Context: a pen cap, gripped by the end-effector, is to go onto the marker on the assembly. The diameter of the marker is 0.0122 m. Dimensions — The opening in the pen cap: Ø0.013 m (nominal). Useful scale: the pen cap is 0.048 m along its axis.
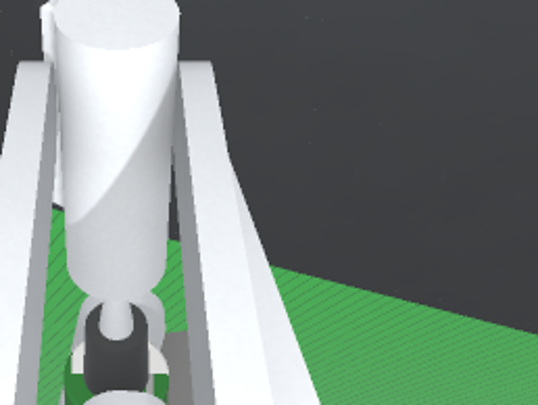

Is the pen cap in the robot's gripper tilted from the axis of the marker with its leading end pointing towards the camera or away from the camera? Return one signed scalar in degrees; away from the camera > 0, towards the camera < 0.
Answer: 2
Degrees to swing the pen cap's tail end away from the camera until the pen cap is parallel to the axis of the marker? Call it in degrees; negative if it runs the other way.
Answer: 2
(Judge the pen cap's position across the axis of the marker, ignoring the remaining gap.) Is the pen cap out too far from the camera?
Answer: No
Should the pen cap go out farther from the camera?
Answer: Yes
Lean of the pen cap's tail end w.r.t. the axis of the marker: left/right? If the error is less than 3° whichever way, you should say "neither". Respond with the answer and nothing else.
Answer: neither
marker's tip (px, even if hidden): (116, 290)
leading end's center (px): (116, 261)
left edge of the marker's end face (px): (105, 290)
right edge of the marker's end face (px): (127, 290)
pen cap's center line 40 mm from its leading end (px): (116, 62)
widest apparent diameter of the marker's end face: 22 px
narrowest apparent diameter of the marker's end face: 17 px
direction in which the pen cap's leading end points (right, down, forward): [-0.01, 0.79, 0.61]
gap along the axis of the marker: 9.4 mm
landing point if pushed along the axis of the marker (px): (116, 299)
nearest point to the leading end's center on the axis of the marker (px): (116, 252)
